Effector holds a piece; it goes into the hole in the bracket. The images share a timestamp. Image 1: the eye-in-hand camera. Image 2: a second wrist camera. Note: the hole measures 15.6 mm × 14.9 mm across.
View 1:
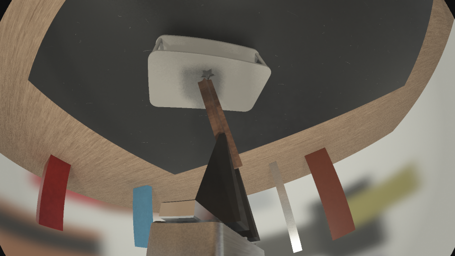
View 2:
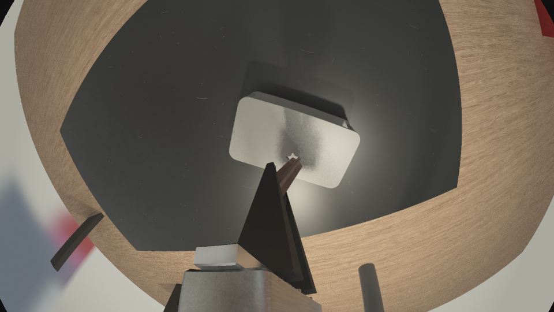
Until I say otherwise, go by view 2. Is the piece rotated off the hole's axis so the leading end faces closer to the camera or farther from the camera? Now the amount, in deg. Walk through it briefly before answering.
Leading end at (296, 163)
50 mm back along its center line: (286, 174)
If it were straight, that would be at (294, 189)
The difference has a component of 11.9 px closer to the camera
At about 0.94 px/mm, that's 11.9 / 0.94 = 12.7 mm
Its rear end leans asin(12.7 / 50) = 15° that way, so its leading end points farther from the camera
Final answer: 15 degrees farther
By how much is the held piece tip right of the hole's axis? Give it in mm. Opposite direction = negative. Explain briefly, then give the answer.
Leading end at (296, 163), hole at (292, 159)
Gap along the axis ≈ 12.1 mm
Pushed straight in, it lands at (296, 158)
Its miss has a component of 3.8 px right
Scale that way ≈ 0.85 px/mm
Offset = 3.8 / 0.85 = 4.5 mm
Final answer: +4.5
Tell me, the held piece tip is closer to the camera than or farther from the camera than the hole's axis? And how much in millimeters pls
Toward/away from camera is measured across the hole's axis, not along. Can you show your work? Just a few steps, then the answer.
View 2: leading end at (296, 163), hole at (292, 159)
View 1: leading end at (204, 82), hole at (207, 74)
Let g be the gap along the axis, d the offset away from view 2's camera, and s the offset to the right in view 2
s ≈ 4.5 mm
In view 2 it looks 4.2 mm out along the axis: 0.45 g + 0.89 d - 0.02 s = 4.2
In view 1 it looks 7.5 mm out along the axis: 0.56 g - 0.83 d - 0.08 s = 7.5
Solving: g = 12.1 mm, d = -1.3 mm
Final answer: 1.3 mm closer
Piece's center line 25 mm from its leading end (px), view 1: (210, 100)
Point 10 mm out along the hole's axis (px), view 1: (208, 79)
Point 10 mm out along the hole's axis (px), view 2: (292, 163)
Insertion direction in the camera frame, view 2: [0.11, -0.46, 0.88]
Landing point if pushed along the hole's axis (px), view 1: (203, 75)
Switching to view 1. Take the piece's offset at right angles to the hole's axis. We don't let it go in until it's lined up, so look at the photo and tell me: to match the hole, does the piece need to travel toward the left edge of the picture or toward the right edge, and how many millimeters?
Toward the right edge, 4.6 mm
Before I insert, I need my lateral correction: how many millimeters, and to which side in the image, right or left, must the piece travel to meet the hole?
4.6 mm, right
